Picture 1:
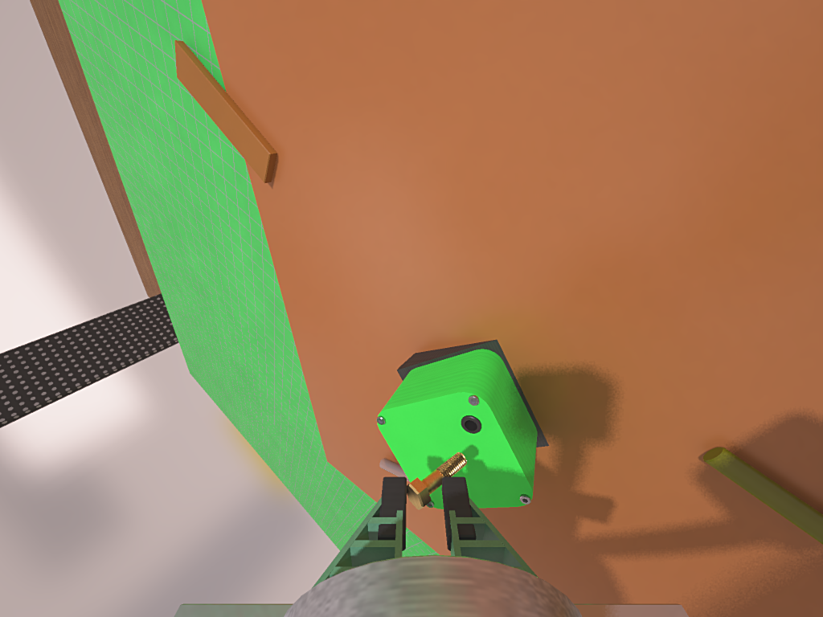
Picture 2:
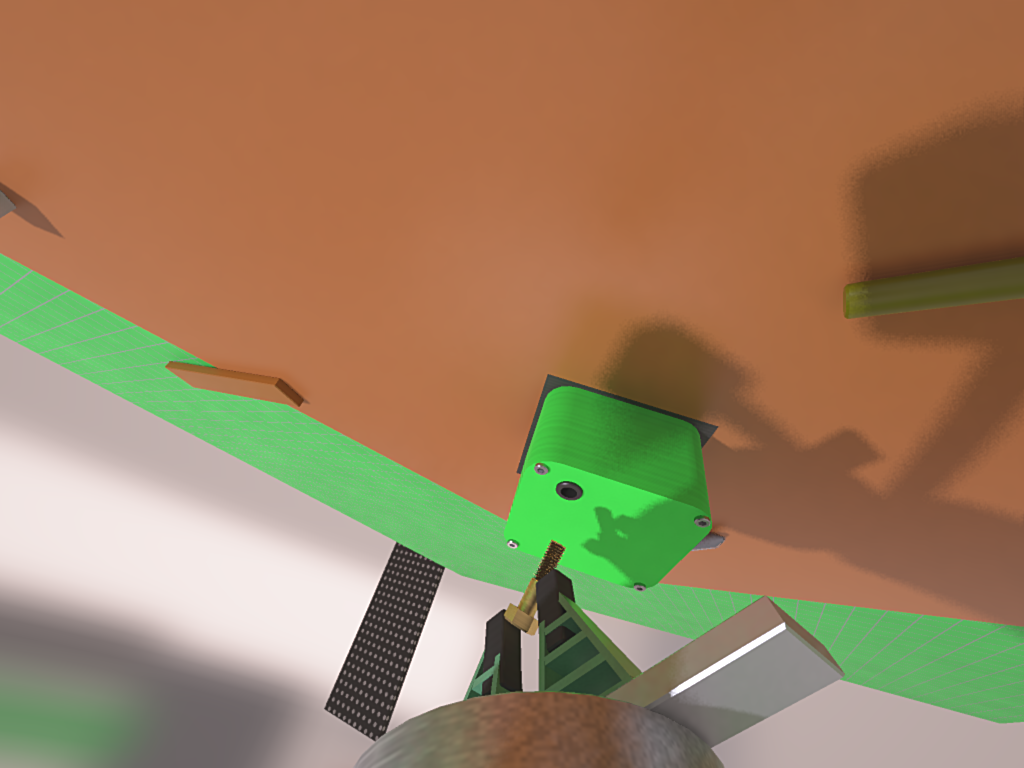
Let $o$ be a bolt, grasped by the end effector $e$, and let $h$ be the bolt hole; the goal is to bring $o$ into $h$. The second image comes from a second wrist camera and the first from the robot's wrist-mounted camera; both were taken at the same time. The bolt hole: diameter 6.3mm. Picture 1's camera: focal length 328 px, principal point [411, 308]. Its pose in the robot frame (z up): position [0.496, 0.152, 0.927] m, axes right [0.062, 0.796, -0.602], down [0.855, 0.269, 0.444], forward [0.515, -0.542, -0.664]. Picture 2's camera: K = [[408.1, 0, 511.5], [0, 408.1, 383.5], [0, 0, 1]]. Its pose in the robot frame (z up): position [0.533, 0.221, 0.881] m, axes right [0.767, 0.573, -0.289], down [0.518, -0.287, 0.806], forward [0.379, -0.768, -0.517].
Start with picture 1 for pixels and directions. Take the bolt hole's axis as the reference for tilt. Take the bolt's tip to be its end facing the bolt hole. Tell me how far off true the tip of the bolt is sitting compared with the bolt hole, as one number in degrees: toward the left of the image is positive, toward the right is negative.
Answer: -27°
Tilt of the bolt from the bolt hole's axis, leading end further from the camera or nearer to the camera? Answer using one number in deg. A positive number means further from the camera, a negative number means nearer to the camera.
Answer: -6
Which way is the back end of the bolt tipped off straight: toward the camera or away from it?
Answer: The back end is tipped away from the camera.
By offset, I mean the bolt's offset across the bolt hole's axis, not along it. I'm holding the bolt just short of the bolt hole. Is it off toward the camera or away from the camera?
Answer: It's off toward the camera.
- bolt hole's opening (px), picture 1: [470, 425]
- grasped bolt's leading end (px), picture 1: [461, 458]
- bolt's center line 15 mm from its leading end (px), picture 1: [436, 478]
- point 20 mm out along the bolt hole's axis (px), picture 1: [460, 456]
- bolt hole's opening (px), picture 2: [568, 492]
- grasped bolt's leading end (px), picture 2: [558, 543]
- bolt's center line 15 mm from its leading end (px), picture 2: [537, 587]
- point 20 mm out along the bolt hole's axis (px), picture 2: [560, 540]
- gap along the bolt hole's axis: 22.2 mm
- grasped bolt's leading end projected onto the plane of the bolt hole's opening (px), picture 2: [568, 489]
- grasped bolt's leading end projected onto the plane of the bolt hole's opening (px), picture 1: [473, 424]
